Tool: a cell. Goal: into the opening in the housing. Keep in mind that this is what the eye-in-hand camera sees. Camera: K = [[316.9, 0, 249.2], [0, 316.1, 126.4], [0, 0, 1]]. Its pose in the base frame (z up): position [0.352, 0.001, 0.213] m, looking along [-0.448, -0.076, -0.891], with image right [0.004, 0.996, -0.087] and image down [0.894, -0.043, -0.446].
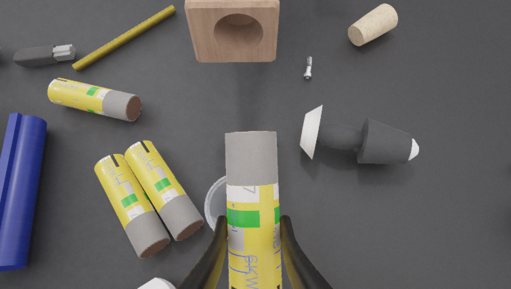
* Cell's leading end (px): (250, 132)
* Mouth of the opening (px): (238, 33)
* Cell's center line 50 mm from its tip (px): (254, 257)
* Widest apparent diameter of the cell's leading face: 51 px
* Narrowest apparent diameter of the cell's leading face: 2 px
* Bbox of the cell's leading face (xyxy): [224, 131, 276, 133]
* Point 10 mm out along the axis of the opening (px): (238, 49)
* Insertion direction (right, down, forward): [0.00, -0.86, 0.51]
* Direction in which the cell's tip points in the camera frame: [-0.03, -1.00, 0.06]
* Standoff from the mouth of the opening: 47.1 mm
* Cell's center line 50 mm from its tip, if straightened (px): (250, 264)
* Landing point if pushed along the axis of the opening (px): (250, 48)
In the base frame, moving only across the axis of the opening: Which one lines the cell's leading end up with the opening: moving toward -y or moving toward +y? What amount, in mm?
-y, 4.8 mm
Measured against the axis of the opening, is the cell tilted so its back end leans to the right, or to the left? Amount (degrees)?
Right, 3 deg
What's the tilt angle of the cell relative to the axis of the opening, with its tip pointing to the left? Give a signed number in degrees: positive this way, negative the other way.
3
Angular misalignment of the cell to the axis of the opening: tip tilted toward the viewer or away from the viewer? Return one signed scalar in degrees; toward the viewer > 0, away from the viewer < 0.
27
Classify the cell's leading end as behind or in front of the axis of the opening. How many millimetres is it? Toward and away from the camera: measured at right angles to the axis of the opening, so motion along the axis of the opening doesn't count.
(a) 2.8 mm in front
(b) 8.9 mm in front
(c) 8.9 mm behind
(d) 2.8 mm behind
c
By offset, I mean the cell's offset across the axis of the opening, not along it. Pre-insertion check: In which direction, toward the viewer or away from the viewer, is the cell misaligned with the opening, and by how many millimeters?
Away from the viewer, 8.9 mm
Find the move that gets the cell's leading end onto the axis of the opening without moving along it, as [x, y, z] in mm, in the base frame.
[-0.7, -4.8, 9.4]
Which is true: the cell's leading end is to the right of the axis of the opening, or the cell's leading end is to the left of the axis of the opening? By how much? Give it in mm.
Right, 5.9 mm
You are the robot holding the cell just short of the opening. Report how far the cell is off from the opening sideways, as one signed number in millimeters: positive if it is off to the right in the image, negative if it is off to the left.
+5.9 mm
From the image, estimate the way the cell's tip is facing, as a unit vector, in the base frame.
[-0.92, 0.01, 0.40]
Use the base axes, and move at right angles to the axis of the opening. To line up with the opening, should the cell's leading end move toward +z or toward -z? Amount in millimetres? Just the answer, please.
+z, 9.4 mm
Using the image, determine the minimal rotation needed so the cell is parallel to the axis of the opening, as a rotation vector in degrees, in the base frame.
[0, -28, 0]
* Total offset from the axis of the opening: 10.6 mm
